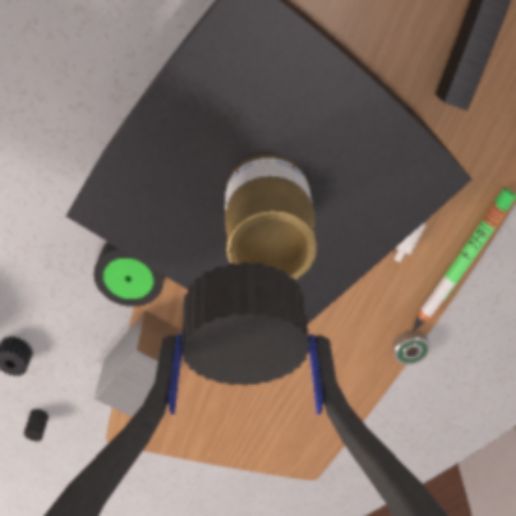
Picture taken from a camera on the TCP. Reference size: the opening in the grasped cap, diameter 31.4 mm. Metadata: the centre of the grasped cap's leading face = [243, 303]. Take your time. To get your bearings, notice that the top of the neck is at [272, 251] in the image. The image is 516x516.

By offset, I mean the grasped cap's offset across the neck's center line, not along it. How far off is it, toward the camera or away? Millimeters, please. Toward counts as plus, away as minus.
-3.9 mm

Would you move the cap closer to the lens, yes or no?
Yes

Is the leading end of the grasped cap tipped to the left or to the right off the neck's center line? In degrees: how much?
2° left

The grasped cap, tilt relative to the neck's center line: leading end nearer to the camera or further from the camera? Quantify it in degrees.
12° nearer
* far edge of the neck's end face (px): [272, 285]
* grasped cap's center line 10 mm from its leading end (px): [245, 329]
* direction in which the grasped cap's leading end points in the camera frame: [-0.04, -0.79, 0.61]
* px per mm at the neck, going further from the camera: 2.4
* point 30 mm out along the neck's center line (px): [276, 307]
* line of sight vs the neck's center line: 34°
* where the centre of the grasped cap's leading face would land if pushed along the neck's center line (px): [243, 261]
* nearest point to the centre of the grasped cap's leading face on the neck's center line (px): [275, 292]
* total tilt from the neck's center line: 12°
